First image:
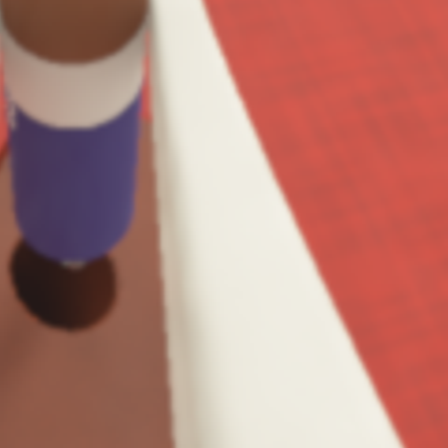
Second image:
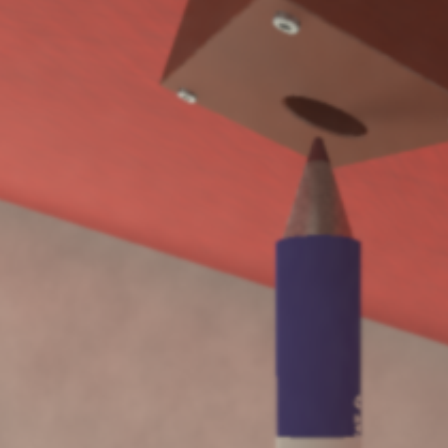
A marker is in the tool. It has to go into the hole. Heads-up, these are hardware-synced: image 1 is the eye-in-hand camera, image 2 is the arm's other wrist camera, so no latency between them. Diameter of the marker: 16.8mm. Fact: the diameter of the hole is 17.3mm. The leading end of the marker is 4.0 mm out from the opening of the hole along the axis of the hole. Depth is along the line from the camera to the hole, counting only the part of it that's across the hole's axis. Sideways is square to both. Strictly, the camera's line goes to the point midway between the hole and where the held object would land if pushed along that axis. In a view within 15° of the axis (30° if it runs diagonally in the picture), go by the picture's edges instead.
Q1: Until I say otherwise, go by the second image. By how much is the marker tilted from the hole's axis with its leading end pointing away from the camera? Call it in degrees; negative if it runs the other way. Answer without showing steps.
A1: +3

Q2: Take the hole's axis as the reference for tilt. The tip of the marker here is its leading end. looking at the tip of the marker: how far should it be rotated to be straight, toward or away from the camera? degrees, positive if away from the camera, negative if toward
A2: -3°
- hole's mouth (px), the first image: [64, 274]
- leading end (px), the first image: [74, 264]
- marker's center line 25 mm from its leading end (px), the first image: [73, 189]
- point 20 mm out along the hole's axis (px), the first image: [112, 218]
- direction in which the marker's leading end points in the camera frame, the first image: [0.00, 0.61, 0.79]
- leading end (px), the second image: [318, 138]
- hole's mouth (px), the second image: [325, 118]
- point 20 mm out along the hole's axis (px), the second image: [290, 216]
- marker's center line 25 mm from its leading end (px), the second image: [318, 268]
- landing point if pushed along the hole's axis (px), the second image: [325, 118]
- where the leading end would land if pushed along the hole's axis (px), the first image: [64, 274]
